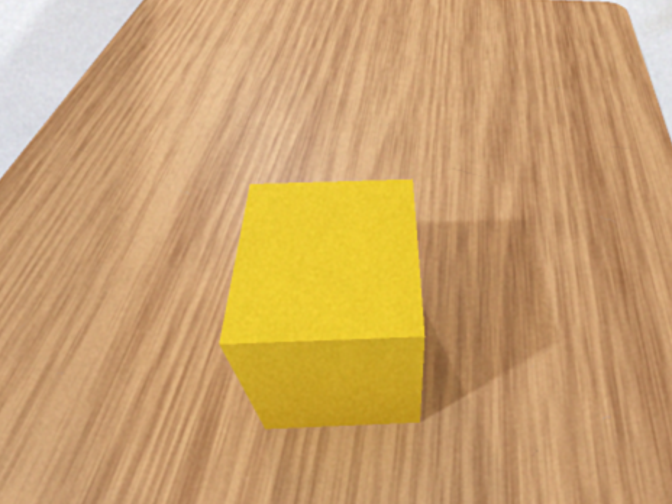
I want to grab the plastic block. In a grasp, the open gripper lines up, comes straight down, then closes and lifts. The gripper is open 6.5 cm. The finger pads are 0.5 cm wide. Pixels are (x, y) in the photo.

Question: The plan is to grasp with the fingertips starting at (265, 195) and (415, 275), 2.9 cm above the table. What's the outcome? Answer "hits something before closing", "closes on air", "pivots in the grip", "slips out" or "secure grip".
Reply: hits something before closing
